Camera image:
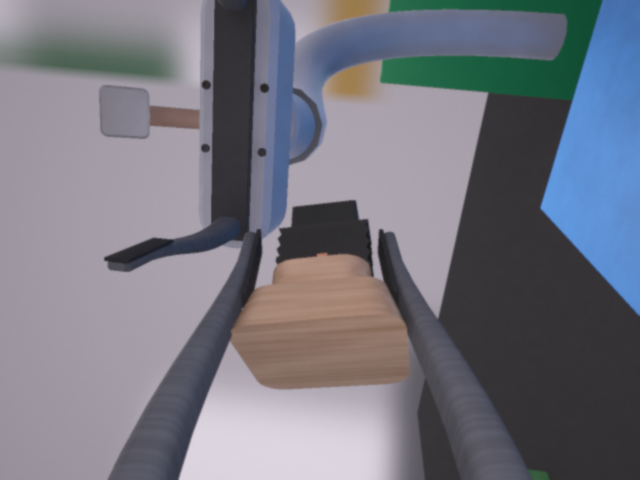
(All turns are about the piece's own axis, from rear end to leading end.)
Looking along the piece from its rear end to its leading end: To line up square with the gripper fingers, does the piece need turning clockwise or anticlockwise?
clockwise
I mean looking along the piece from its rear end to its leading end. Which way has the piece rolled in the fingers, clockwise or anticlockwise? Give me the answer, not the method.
anticlockwise
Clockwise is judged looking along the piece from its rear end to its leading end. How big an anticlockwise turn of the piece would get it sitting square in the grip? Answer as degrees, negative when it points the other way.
-10
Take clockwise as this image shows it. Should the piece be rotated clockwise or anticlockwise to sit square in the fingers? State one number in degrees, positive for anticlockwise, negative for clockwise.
-10
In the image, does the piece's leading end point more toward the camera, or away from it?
away
